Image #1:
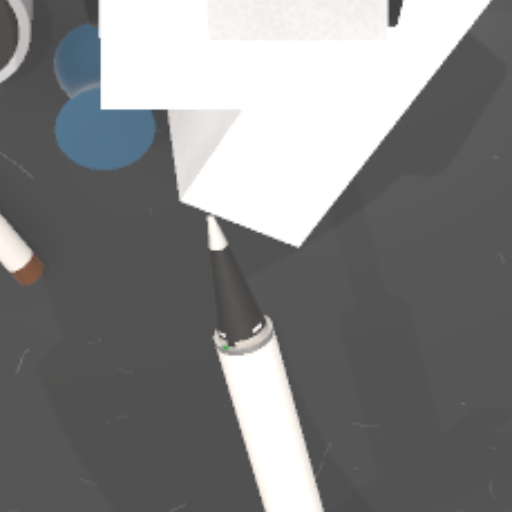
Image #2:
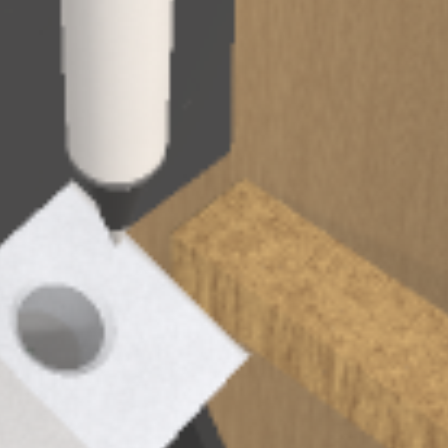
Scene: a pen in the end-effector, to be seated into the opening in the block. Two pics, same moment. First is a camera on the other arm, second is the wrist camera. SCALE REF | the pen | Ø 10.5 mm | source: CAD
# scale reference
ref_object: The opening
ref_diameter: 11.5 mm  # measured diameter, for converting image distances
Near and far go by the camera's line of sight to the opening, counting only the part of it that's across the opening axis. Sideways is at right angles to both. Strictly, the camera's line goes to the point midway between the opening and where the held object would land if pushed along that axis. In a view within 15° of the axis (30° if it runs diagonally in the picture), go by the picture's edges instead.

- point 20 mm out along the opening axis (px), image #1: (215, 216)
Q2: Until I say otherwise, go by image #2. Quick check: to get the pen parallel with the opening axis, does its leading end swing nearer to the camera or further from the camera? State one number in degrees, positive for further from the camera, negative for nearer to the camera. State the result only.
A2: -13
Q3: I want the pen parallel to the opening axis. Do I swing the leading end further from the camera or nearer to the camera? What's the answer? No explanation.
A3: nearer
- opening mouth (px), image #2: (63, 322)
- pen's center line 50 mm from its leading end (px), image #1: (277, 451)
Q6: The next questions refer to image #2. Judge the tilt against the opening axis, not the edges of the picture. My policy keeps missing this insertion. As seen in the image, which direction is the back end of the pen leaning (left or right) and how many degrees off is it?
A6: Left, 16 degrees
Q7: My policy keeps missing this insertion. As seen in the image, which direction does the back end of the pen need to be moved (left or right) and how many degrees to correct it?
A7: Right, 16 degrees
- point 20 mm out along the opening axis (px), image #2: (120, 254)
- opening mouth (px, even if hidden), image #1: (214, 95)
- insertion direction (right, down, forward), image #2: [-0.36, 0.52, 0.78]
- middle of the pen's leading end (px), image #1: (210, 215)
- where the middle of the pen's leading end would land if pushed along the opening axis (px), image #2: (60, 310)
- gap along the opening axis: 20.1 mm
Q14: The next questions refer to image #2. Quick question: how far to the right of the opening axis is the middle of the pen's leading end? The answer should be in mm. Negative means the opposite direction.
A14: -1.3
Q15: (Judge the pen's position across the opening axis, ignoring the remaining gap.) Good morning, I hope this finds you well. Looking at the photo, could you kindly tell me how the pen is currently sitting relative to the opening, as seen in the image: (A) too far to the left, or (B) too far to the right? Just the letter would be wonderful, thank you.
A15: A
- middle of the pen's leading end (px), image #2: (117, 241)
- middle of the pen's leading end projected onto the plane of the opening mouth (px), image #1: (209, 94)
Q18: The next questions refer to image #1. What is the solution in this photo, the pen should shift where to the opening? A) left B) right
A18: B
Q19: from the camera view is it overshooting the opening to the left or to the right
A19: to the left
